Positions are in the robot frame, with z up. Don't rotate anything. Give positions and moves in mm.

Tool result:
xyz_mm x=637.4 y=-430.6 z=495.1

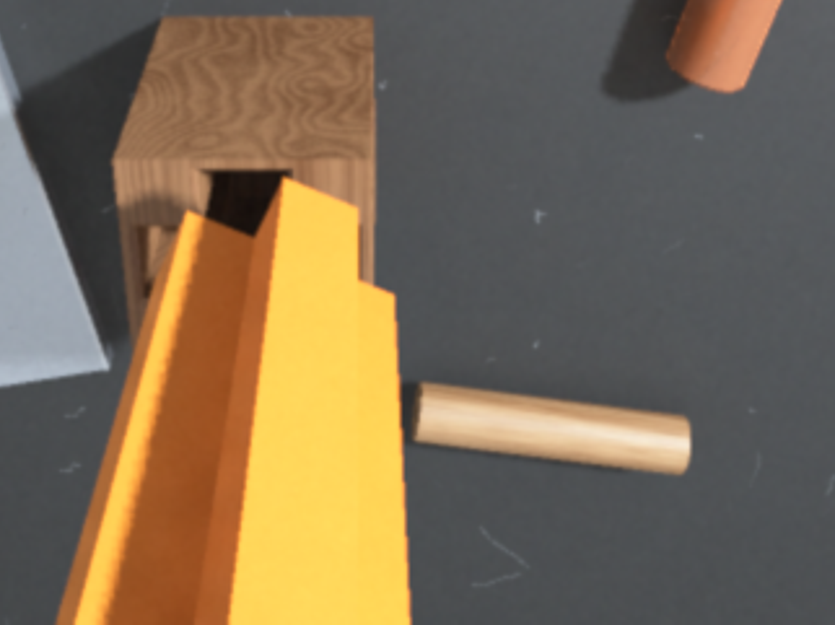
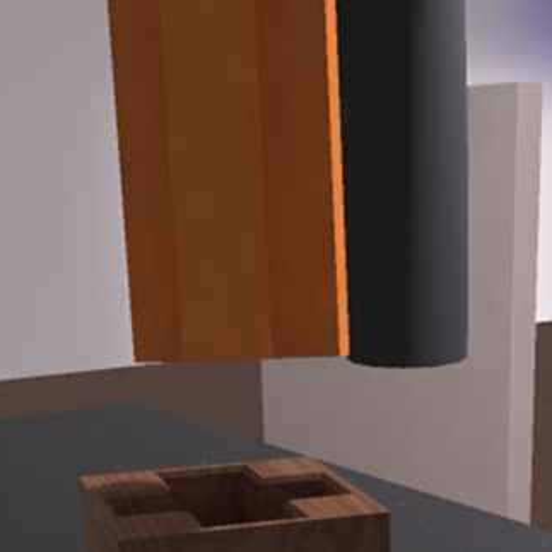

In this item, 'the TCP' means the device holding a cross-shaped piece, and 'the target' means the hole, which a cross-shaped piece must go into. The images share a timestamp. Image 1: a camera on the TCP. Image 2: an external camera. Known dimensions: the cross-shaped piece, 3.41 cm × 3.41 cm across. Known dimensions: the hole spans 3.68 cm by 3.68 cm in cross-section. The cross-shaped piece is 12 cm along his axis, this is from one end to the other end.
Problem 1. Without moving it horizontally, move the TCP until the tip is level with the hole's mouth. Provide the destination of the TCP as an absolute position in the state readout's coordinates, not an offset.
x=637.4 y=-430.6 z=475.2
